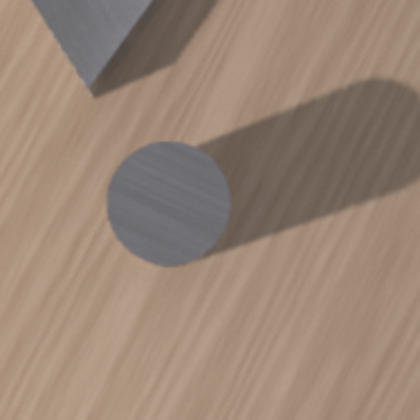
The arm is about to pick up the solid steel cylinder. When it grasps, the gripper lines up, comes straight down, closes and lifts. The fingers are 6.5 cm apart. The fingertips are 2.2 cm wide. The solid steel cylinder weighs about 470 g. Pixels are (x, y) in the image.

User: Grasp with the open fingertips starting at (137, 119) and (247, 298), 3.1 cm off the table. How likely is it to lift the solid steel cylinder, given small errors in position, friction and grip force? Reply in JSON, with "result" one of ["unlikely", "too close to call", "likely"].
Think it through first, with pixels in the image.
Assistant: Way in: clear.
The fingers overlap it by 2.9 cm from their tips.
Width at the pads: 3.5 cm
Once gripped, the pads press on it about 5° from head-on.
Weight: about 470 g
Center of mass: (169, 208), 0.7 cm horizontally from the middle of where it's gripped
The pads can hold that.
Answer: {"result": "likely"}
